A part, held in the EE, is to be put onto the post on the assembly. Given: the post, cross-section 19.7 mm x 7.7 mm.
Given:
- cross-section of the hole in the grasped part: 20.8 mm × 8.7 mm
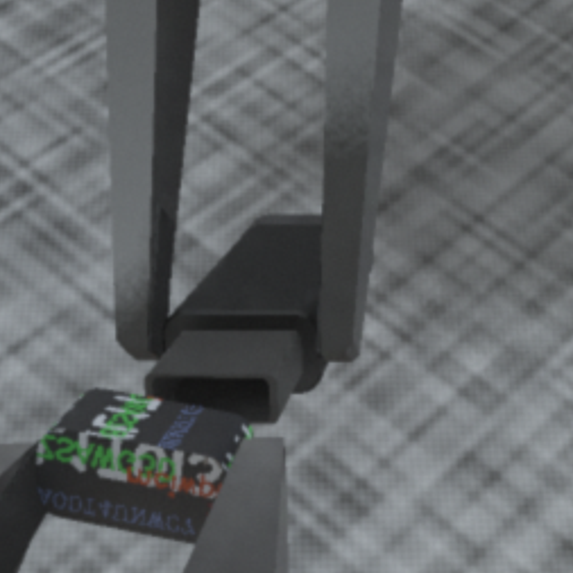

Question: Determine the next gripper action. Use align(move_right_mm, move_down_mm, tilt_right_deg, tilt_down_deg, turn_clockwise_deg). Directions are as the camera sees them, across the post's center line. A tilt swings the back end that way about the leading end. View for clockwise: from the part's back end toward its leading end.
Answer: align(2.8, -0.2, 0, 0, -11)
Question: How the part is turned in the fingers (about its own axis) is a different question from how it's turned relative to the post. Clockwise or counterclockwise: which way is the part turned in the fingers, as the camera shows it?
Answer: clockwise
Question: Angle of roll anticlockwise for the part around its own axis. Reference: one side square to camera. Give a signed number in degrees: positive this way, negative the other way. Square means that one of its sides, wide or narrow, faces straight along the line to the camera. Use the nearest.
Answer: 25
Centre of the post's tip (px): [211, 399]
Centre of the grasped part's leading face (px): [163, 441]
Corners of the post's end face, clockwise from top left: [142, 374], [276, 375], [279, 424], [147, 423]
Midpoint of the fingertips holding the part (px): [144, 470]
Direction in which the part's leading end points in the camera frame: [0.11, -0.36, 0.93]
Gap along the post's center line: 16 mm
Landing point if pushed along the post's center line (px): [192, 400]
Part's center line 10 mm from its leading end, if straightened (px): [143, 470]
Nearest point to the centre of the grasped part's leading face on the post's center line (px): [184, 440]
